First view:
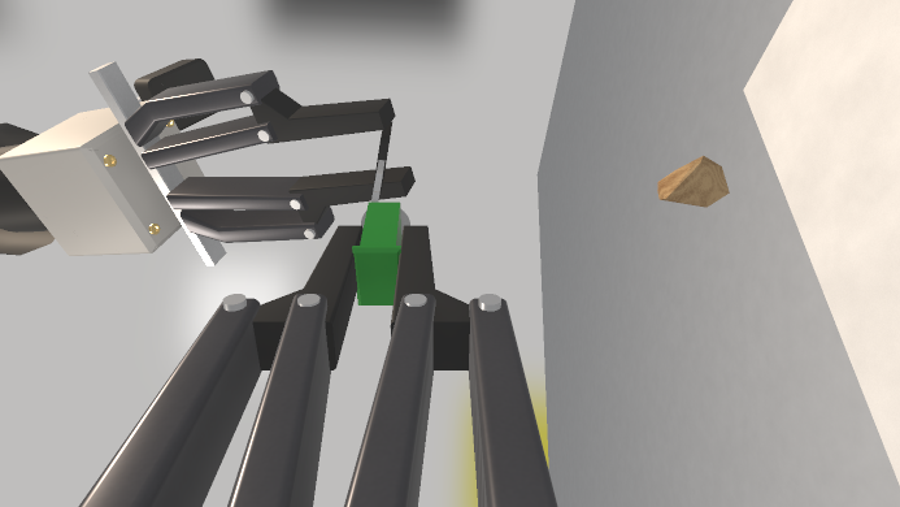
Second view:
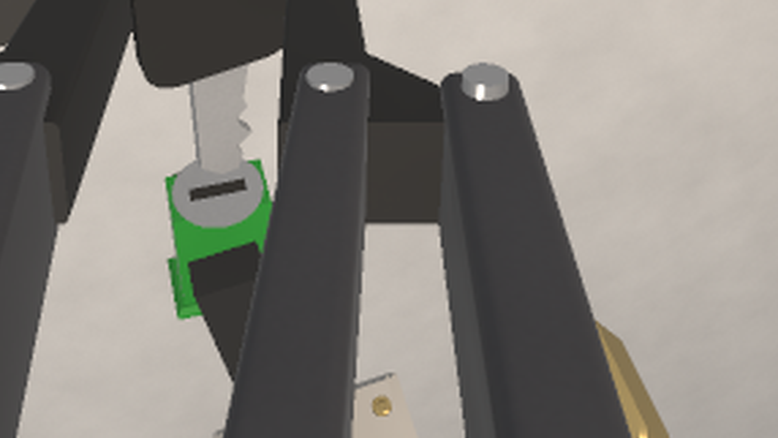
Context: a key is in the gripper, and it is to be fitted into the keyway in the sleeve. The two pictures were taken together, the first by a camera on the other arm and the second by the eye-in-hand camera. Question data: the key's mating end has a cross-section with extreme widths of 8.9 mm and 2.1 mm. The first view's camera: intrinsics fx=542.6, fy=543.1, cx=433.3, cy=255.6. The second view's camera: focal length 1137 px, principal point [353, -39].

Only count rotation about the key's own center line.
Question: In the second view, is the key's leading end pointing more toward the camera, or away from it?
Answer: Away
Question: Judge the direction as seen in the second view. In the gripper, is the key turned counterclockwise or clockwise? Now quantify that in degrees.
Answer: Counterclockwise, 25°
